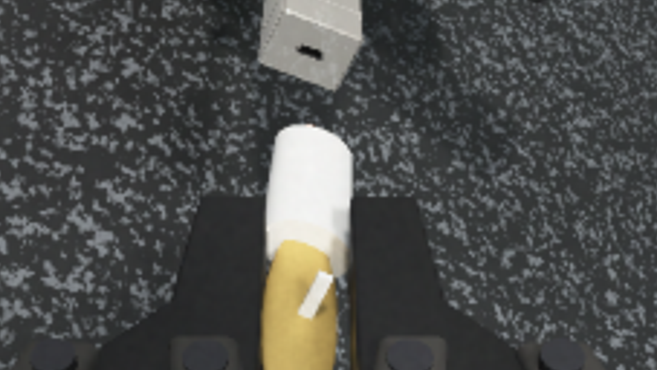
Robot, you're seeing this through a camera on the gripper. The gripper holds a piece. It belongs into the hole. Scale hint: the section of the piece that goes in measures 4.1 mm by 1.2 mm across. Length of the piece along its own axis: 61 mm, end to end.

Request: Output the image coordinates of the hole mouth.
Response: (310, 52)
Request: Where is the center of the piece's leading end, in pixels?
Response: (315, 130)
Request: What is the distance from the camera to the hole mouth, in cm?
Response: 18.3 cm
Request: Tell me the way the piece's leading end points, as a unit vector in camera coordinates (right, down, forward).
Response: [0.04, -0.52, 0.85]
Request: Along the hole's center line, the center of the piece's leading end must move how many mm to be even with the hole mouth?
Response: 23 mm
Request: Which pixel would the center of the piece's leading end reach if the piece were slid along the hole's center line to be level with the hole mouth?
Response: (316, 51)
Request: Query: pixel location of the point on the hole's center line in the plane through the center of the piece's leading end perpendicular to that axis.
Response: (308, 131)
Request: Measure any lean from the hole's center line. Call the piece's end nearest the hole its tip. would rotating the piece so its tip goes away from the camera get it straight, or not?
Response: no
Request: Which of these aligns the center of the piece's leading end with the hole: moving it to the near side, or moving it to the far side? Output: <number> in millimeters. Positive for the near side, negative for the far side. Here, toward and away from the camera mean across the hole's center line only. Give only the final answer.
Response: 0
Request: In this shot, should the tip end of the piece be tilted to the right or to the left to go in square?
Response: It should be tilted to the left.
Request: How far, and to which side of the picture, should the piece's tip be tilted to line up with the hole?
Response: 2° to the left
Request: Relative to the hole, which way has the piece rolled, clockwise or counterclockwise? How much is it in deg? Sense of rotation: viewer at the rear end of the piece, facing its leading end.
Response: Unclear from this view: probably between 21° clockwise and 10° counterclockwise. A closer look or another angle would help.
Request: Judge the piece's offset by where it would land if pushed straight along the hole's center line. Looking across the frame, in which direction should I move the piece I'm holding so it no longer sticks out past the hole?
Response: To the left.
